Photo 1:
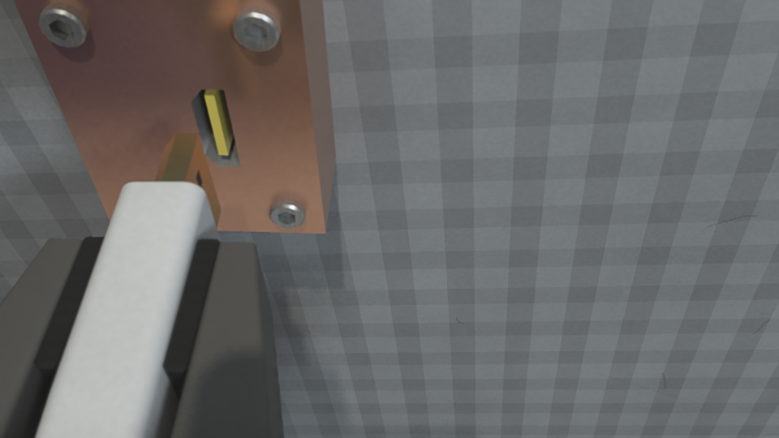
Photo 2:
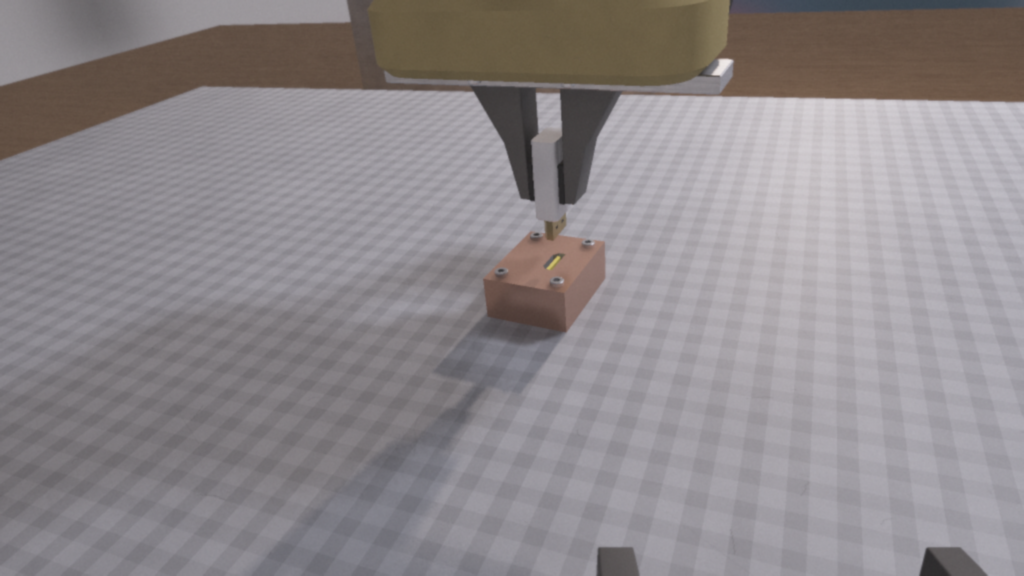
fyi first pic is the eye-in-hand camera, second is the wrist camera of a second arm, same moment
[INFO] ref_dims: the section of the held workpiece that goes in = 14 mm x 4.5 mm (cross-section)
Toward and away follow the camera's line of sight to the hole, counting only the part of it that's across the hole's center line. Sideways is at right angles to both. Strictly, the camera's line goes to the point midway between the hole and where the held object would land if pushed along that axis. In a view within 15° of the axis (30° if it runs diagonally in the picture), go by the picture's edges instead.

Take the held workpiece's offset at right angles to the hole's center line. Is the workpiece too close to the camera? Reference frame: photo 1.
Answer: Yes.
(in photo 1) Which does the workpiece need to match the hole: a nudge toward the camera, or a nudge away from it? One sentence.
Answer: It needs a nudge away from the camera.
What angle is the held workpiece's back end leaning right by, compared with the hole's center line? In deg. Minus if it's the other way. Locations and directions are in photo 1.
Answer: +1
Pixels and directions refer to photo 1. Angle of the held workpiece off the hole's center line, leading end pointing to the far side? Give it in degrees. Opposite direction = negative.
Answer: -1
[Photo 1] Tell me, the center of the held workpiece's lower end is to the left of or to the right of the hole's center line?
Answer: left
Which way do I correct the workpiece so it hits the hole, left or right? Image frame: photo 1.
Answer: right
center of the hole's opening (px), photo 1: [215, 130]
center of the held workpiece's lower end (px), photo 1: [193, 172]
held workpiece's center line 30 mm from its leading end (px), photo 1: [134, 385]
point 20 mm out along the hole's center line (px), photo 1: [183, 239]
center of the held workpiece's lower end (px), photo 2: [555, 232]
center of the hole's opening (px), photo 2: [553, 261]
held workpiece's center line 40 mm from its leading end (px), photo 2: [550, 137]
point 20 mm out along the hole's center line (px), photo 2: [550, 216]
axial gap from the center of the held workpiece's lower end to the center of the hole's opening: 11 mm
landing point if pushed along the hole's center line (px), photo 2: [556, 257]
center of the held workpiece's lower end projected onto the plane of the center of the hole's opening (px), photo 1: [211, 113]
